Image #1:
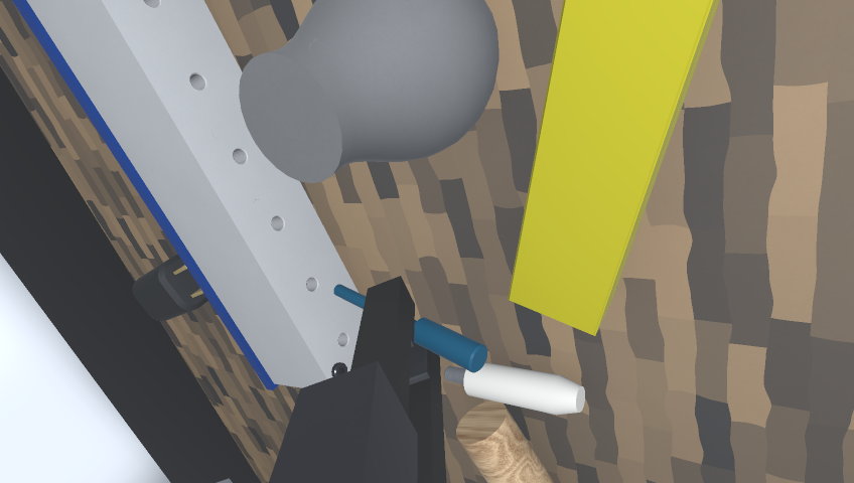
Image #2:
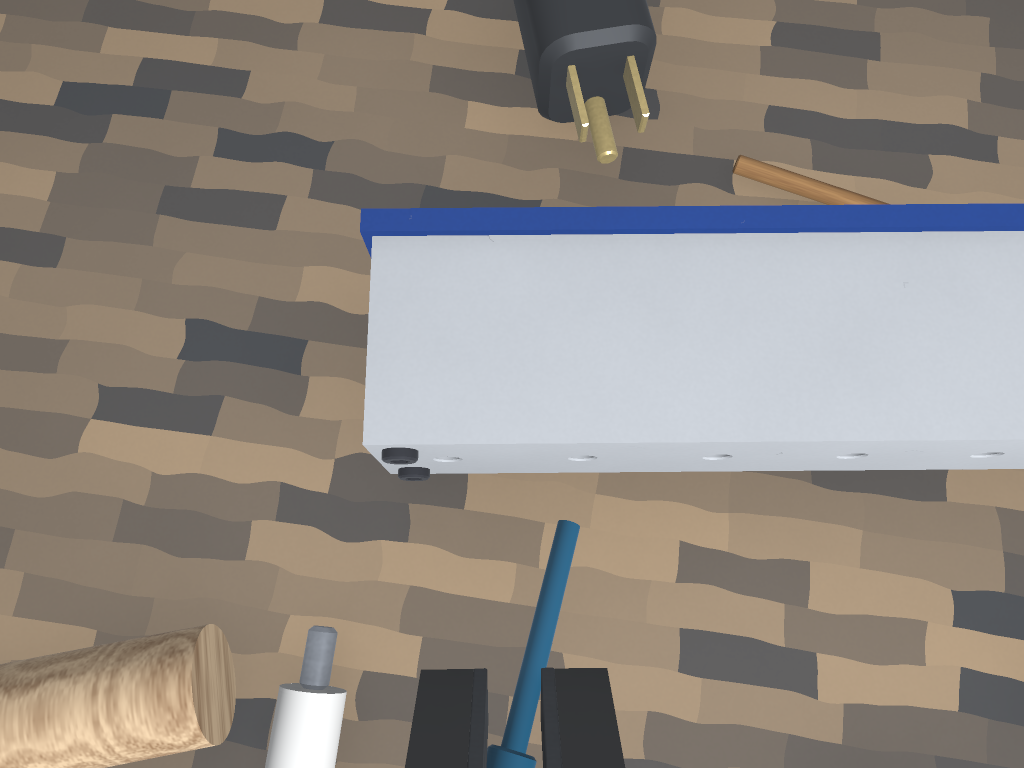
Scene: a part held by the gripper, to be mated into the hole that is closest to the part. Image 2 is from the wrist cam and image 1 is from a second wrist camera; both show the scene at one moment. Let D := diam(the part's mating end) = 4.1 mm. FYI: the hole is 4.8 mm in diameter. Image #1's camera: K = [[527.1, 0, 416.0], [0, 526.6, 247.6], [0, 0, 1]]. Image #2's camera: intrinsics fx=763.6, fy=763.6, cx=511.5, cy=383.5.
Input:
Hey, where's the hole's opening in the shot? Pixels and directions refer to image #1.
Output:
[312, 284]
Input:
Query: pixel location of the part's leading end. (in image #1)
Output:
[338, 289]
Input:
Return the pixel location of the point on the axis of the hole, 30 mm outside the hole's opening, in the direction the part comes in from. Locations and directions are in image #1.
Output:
[371, 280]
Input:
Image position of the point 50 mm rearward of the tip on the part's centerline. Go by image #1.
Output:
[449, 344]
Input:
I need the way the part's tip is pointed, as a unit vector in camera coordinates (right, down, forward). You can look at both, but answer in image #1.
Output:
[-0.72, -0.26, 0.65]
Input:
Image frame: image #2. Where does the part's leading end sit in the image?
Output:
[569, 524]
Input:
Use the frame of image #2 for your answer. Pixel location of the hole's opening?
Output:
[582, 458]
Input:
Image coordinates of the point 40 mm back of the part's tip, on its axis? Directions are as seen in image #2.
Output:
[510, 761]
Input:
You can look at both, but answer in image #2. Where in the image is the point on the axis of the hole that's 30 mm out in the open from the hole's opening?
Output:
[588, 627]
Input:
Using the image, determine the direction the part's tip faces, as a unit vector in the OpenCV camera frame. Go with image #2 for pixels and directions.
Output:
[0.27, -0.86, 0.44]
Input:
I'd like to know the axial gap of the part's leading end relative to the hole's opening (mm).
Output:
12 mm
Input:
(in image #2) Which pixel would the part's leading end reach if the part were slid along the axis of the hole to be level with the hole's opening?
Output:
[567, 458]
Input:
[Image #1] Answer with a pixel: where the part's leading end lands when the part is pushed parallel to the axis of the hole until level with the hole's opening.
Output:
[316, 290]
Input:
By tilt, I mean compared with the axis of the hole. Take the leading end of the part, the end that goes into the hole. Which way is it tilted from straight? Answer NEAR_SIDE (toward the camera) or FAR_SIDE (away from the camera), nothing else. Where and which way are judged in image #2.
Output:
FAR_SIDE
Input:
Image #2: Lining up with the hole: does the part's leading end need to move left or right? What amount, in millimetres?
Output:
Right, 3 mm
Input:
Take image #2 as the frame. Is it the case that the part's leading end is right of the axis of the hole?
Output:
No
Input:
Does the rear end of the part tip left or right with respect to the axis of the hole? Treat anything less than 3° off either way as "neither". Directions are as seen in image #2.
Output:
Left
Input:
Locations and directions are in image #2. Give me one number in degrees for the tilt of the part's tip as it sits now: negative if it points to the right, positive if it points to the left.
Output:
-15°
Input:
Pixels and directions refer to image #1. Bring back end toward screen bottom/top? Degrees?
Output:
Toward screen top, 19°
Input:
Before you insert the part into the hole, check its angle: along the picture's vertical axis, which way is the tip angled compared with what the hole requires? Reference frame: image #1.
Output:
Up
